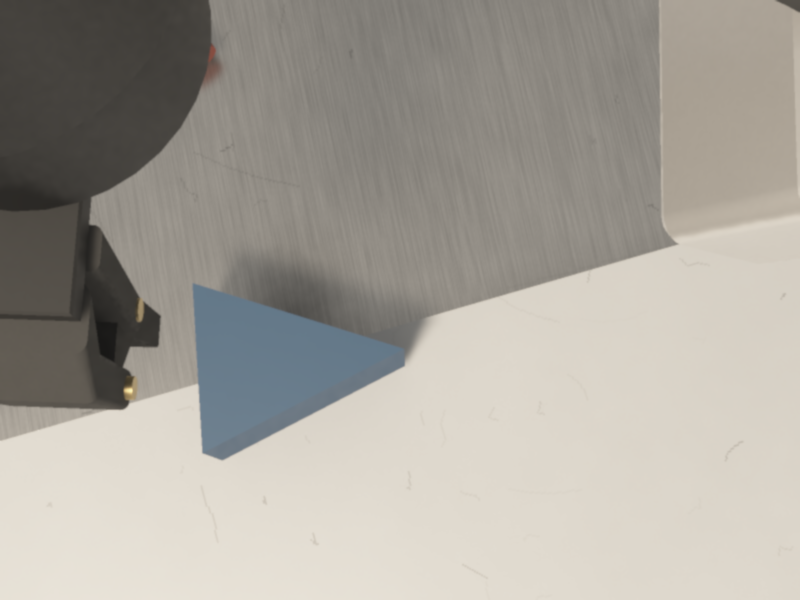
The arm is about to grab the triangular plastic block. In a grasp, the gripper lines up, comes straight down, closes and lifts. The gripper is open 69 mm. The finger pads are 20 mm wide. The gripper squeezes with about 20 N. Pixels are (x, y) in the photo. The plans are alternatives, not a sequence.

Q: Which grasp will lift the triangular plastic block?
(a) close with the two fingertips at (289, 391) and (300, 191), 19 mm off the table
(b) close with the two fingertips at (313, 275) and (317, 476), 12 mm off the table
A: (b)
